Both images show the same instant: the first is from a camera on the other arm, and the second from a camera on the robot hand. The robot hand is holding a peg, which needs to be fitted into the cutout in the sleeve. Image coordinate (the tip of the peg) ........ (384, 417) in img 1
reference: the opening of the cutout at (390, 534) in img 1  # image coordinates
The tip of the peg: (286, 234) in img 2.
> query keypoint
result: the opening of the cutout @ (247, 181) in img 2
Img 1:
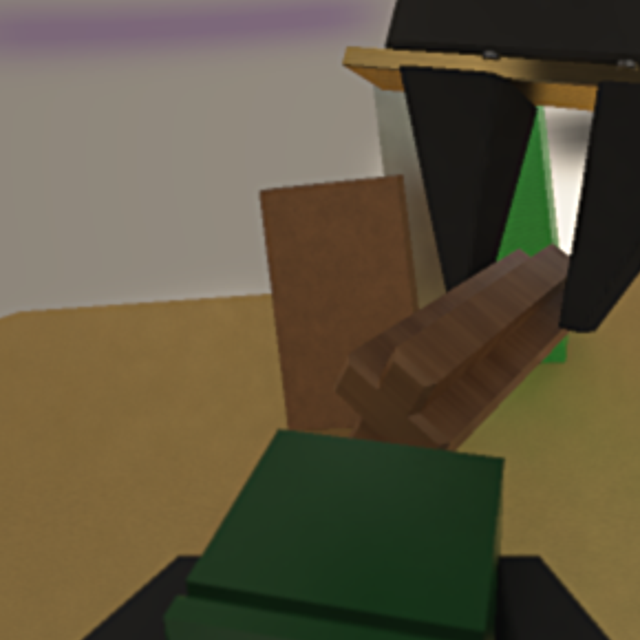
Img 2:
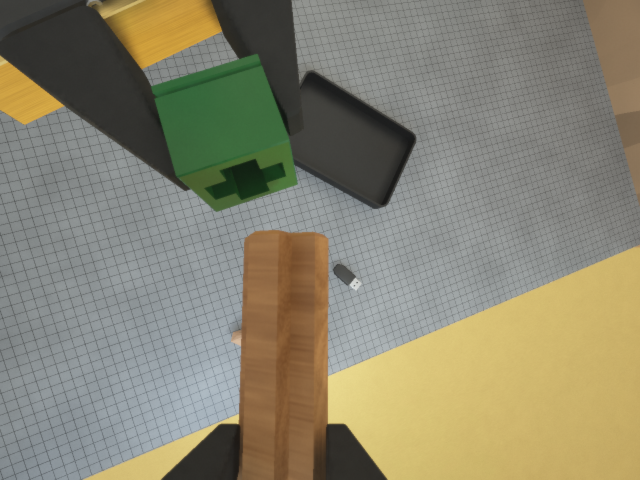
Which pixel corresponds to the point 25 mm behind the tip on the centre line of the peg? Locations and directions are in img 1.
(456, 359)
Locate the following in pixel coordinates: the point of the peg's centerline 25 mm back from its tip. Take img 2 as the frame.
(284, 323)
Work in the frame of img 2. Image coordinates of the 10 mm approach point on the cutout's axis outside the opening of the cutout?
(257, 211)
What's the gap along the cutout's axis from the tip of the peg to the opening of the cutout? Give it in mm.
20.5 mm
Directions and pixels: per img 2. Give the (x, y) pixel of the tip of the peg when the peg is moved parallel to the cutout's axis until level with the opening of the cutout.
(264, 171)
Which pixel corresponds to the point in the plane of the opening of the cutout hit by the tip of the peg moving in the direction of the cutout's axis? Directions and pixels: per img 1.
(348, 511)
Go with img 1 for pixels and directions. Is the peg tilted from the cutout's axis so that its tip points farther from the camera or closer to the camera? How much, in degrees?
1 degree closer
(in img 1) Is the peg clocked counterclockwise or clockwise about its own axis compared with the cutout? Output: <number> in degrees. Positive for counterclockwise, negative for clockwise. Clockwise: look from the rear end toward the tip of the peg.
25
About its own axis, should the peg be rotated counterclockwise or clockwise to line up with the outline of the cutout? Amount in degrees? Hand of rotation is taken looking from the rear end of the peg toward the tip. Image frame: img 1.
25 degrees clockwise
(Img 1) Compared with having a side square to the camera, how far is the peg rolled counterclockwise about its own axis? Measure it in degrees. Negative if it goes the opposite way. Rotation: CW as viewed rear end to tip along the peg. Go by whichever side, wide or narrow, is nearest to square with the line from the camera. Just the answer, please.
-17
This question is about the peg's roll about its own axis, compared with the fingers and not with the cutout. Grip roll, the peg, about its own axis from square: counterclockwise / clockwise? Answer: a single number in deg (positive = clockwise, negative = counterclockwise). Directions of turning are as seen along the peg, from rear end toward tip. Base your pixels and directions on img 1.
-25
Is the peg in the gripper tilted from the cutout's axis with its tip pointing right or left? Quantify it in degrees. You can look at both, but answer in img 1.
21 degrees left
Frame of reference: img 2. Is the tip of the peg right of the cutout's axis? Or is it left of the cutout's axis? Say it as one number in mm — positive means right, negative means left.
5.8
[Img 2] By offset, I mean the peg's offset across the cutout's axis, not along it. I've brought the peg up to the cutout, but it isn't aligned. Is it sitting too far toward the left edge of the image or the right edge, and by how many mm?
The right edge, 5.8 mm
